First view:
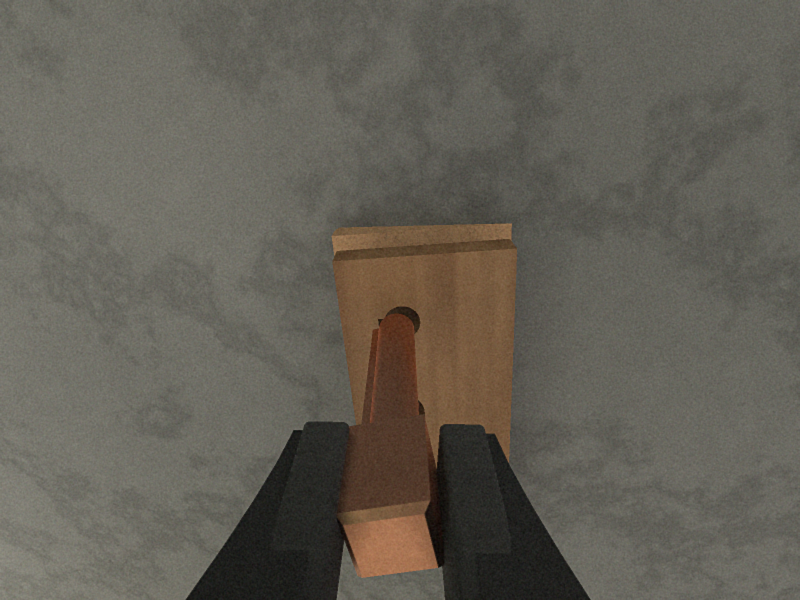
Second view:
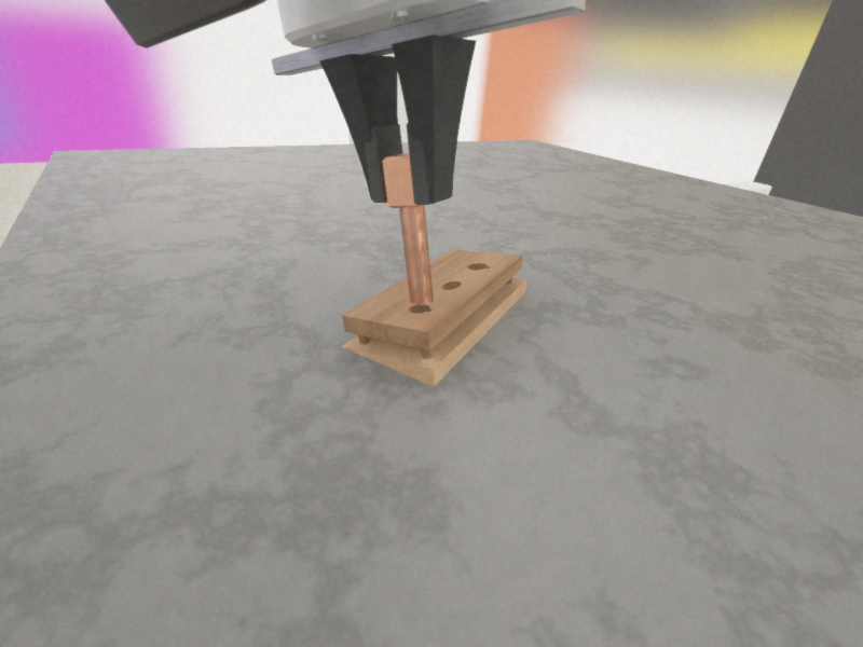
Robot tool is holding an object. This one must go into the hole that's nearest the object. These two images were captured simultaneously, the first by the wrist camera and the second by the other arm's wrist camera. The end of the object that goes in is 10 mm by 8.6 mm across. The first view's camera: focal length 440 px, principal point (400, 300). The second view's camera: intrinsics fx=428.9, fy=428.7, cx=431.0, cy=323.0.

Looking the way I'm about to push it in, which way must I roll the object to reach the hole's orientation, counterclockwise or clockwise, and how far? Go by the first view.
Clockwise, 7°.
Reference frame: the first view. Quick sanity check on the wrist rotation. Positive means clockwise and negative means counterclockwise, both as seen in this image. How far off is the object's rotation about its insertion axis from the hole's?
-7°
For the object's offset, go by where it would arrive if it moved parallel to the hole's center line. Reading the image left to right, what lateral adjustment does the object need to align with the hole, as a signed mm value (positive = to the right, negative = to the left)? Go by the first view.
+1.4 mm
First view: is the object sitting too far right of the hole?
no
